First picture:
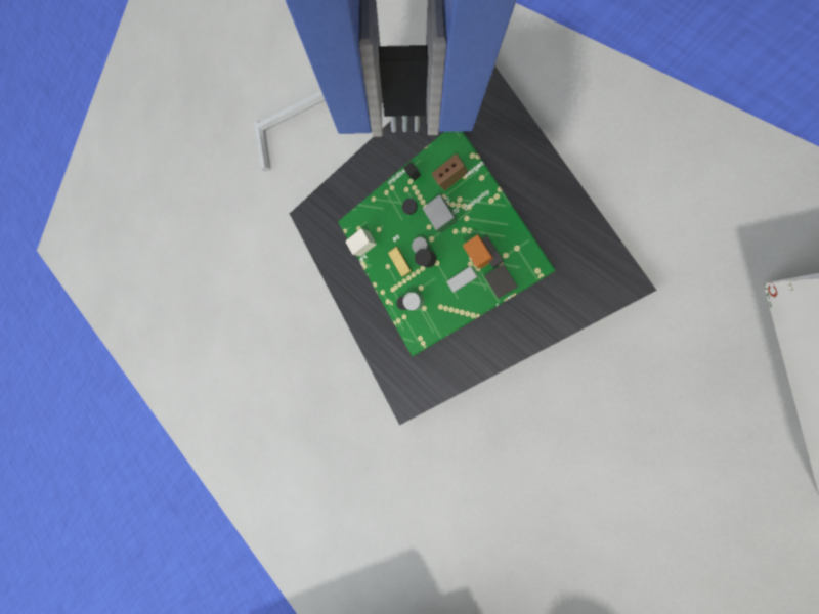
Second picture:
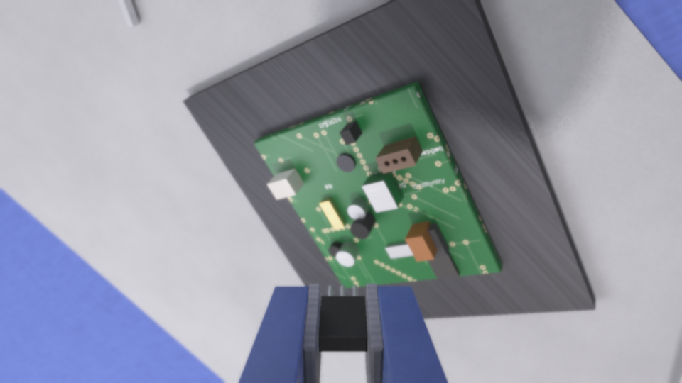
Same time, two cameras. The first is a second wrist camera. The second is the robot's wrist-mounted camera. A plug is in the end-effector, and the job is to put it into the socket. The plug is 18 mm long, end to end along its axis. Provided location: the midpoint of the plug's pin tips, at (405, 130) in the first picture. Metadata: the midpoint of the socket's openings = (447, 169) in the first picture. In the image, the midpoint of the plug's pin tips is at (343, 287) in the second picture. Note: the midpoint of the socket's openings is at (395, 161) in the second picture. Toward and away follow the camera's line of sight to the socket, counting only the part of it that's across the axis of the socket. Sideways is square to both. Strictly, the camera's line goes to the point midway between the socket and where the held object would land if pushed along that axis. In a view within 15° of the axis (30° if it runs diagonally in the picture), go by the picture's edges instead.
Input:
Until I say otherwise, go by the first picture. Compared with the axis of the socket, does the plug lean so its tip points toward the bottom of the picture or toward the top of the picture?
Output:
Down
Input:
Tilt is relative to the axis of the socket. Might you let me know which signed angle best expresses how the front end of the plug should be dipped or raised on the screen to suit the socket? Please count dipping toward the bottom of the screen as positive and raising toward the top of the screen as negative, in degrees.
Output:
-16°
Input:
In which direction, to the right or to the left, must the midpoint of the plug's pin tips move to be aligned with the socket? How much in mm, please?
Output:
Left, 3 mm
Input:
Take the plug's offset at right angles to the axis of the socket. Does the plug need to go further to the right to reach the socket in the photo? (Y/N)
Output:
N
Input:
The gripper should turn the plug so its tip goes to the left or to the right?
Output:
So the tip goes to the right.
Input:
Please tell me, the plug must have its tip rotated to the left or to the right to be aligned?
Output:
To the right.
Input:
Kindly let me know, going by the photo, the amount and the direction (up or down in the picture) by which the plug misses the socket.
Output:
Down, 5 mm
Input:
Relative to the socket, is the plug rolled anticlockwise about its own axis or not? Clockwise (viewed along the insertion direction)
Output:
No
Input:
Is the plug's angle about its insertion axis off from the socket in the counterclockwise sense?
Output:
No.
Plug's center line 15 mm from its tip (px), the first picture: (403, 69)
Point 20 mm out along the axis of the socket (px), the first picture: (426, 145)
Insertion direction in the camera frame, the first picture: [0.39, -0.02, 0.92]
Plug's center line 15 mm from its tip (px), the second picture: (343, 332)
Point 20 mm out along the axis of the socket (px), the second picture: (367, 206)
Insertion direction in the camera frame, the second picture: [0.40, -0.56, 0.73]
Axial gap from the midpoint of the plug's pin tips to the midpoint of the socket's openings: 41 mm
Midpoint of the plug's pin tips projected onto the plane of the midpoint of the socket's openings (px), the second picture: (403, 180)
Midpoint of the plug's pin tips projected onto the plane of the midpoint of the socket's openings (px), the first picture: (455, 185)
